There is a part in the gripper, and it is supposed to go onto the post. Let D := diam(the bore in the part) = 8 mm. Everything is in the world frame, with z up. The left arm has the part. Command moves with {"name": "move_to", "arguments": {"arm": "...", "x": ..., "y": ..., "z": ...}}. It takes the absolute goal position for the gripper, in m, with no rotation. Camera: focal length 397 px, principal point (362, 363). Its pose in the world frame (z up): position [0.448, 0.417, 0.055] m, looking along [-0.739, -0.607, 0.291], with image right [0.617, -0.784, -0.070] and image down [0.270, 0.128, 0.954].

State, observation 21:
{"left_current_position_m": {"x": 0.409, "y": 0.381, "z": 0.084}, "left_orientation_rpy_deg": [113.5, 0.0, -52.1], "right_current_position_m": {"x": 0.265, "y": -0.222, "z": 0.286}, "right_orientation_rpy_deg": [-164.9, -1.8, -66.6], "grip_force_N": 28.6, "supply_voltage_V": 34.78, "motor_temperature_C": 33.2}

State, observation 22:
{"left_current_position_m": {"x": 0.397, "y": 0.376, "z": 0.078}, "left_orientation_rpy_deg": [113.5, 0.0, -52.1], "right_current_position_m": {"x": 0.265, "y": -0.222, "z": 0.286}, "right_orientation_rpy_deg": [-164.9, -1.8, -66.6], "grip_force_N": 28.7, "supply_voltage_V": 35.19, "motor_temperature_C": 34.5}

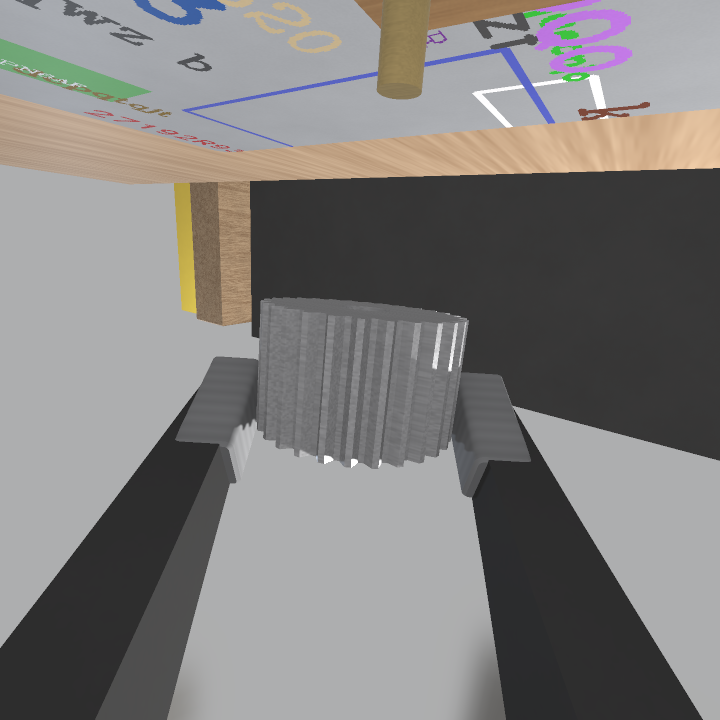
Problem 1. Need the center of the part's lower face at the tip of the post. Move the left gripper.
{"name": "move_to", "arguments": {"arm": "left", "x": 0.398, "y": 0.373, "z": 0.047}}

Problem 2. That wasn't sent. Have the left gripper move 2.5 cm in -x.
{"name": "move_to", "arguments": {"arm": "left", "x": 0.372, "y": 0.376, "z": 0.078}}

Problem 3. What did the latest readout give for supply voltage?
35.19 V

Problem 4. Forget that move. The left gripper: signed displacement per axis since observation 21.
{"x": -0.012, "y": -0.005, "z": -0.006}
